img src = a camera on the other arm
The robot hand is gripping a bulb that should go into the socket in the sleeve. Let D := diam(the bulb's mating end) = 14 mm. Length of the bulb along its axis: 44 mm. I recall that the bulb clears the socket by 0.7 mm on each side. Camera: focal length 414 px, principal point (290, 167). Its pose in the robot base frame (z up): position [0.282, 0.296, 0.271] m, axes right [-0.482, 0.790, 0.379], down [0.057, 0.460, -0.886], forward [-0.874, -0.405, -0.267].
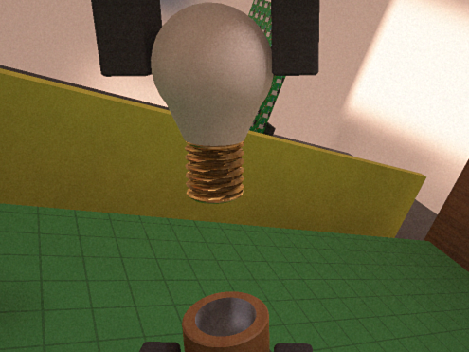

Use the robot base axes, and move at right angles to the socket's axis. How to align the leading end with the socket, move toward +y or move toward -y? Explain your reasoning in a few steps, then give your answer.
Move to the right ≈ 0.8 mm, along [-0.63, 0.68, 0.38]
Move away from the viewer ≈ -6.5 mm, along [-0.75, -0.66, -0.06]
y: 0.8 × 0.68 + -6.5 × -0.66 = 4.8 mm
Answer: +y
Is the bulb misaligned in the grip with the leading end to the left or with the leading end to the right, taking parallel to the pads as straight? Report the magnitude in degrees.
3° left
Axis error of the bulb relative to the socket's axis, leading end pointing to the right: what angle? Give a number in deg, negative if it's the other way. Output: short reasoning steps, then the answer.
Leading end at (215, 193)
30 mm back along its center line: (214, 68)
If it were straight, that would be at (207, 68)
The difference has a component of 6.4 px to the right
At about 4.55 px/mm, that's 6.4 / 4.55 = 1.4 mm
Its back end leans asin(1.4 / 30) = 3° that way, so its leading end points to the left
Answer: -3
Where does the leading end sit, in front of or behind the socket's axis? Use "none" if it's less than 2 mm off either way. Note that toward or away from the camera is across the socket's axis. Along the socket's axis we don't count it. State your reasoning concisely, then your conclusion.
Leading end at (215, 193), socket at (225, 315)
Gap along the axis ≈ 30.4 mm
Pushed straight in, it lands at (221, 300)
Its miss has a component of 15.4 px away from the viewer
Scale that way ≈ 2.35 px/mm
Offset = 15.4 / 2.35 = 6.6 mm
Answer: behind
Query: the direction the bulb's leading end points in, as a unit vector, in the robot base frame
[-0.19, 0.28, -0.94]
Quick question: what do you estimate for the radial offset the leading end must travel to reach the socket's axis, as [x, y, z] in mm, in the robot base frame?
[4.4, 4.9, 0.7]
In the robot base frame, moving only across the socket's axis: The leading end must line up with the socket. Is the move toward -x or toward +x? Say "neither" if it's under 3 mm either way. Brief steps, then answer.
Move to the right ≈ 0.8 mm, along [-0.63, 0.68, 0.38]
Move away from the viewer ≈ -6.5 mm, along [-0.75, -0.66, -0.06]
x: 0.8 × -0.63 + -6.5 × -0.75 = 4.4 mm
Answer: +x
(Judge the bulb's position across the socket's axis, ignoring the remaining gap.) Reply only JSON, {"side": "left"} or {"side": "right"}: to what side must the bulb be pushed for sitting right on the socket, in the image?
{"side": "right"}
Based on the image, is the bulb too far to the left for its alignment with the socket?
Yes
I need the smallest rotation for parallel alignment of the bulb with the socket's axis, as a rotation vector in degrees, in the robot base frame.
[3, 1, 0]
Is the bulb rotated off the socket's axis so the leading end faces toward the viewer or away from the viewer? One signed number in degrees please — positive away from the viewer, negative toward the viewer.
+1
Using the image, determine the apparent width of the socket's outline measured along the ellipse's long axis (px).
62
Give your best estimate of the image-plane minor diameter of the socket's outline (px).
38
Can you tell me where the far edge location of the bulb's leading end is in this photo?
(214, 184)
